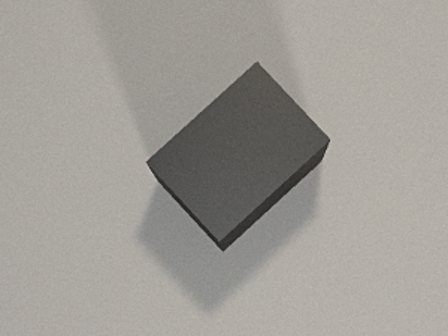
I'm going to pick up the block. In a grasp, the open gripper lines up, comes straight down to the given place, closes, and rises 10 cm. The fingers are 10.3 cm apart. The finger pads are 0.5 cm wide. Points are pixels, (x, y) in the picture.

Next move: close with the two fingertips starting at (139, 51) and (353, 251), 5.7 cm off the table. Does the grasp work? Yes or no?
No
